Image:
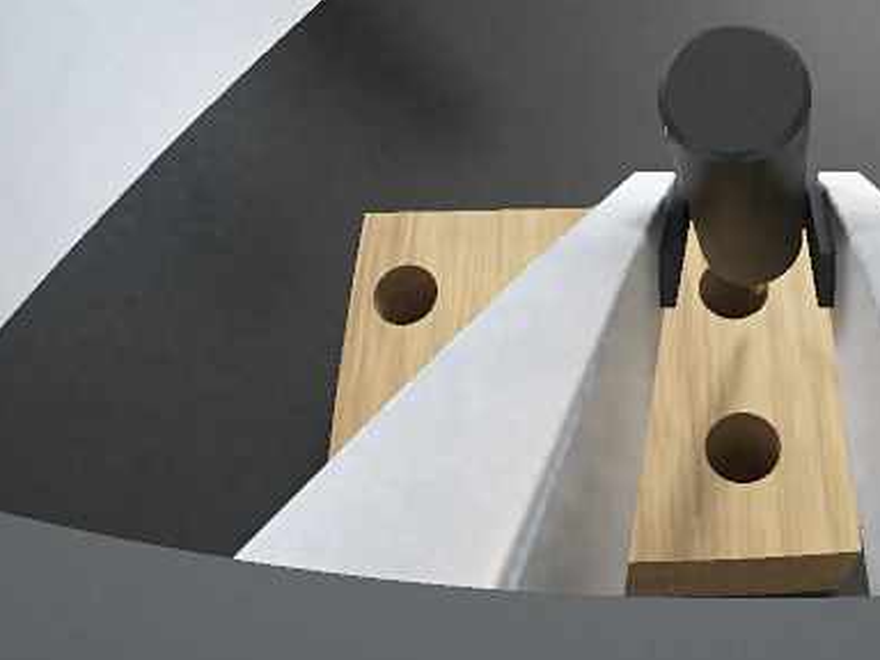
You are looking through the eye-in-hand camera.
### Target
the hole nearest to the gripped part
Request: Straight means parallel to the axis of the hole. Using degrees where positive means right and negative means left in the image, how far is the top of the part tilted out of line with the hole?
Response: -2.8°

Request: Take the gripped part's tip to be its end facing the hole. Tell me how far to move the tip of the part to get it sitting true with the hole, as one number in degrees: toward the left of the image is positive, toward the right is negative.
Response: 2.8°

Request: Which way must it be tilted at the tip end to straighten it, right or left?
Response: left

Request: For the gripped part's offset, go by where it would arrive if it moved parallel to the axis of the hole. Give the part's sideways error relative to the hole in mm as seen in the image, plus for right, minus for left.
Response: +4.8 mm

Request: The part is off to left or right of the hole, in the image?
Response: Right

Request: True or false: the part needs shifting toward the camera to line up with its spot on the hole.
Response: False

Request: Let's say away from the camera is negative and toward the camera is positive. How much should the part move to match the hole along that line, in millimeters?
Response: -3.4 mm

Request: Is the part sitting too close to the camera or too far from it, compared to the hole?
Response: Too close

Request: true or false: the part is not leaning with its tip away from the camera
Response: false

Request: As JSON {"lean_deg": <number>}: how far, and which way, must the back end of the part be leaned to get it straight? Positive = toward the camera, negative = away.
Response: {"lean_deg": -14.7}

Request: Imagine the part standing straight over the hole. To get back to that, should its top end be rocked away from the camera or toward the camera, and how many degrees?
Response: Away from the camera, 14.7 degrees.
